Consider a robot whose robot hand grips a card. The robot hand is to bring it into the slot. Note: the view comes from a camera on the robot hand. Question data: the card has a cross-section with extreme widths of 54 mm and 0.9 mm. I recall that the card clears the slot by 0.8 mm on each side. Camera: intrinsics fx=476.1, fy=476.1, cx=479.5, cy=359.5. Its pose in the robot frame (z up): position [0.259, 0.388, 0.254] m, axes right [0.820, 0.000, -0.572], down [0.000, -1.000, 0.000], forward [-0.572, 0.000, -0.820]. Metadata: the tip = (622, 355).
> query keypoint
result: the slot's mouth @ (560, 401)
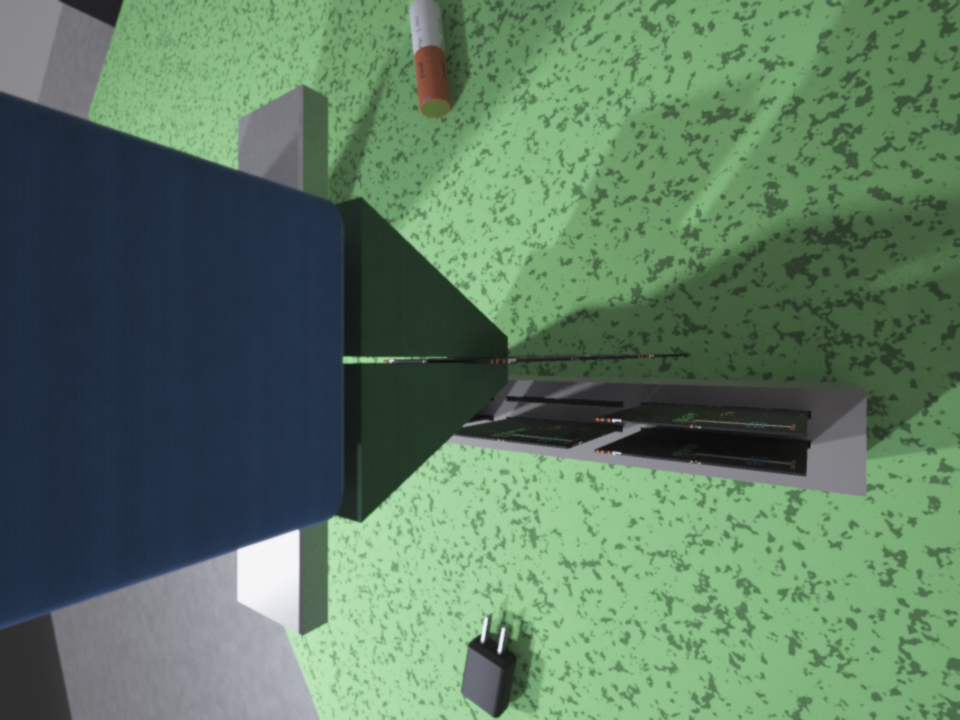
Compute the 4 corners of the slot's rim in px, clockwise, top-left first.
(506, 395), (622, 401), (622, 407), (506, 401)

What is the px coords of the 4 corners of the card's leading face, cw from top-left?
(572, 354), (684, 353), (684, 356), (572, 356)

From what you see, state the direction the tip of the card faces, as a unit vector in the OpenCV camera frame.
[0.82, -0.02, 0.57]

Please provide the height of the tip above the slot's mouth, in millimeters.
12.2 mm

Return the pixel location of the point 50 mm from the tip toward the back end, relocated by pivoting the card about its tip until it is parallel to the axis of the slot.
(566, 354)

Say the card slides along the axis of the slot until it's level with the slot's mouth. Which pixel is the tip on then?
(631, 355)

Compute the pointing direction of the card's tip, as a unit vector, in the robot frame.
[0.34, 0.02, -0.94]

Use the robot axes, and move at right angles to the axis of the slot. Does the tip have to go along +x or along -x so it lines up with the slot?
-x

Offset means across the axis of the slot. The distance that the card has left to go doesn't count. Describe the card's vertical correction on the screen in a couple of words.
Move it down

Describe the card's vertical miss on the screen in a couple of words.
Too far up

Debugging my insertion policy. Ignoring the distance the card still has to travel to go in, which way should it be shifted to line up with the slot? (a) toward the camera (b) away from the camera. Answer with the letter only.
b

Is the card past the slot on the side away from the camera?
No

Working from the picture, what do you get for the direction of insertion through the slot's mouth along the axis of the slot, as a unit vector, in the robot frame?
[0.00, 0.00, -1.00]

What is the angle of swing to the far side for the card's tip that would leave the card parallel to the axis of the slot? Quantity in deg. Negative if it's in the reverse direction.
20

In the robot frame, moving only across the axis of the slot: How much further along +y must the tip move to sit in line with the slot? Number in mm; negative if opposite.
-20.0
